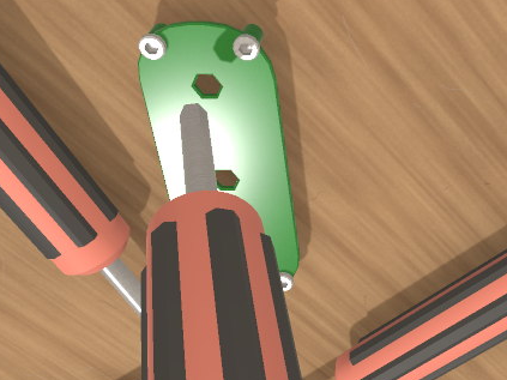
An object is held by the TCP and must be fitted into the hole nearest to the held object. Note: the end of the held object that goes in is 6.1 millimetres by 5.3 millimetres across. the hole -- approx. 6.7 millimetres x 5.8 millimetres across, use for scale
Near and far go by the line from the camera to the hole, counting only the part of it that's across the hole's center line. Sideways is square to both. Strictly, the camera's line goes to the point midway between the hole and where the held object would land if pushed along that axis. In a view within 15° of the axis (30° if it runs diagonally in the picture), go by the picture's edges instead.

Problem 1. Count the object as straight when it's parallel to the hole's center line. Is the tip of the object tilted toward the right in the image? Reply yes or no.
no

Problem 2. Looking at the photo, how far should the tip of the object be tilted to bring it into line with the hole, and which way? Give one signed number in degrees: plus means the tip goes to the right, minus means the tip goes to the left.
15°

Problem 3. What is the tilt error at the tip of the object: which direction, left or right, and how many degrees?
Left, 15°
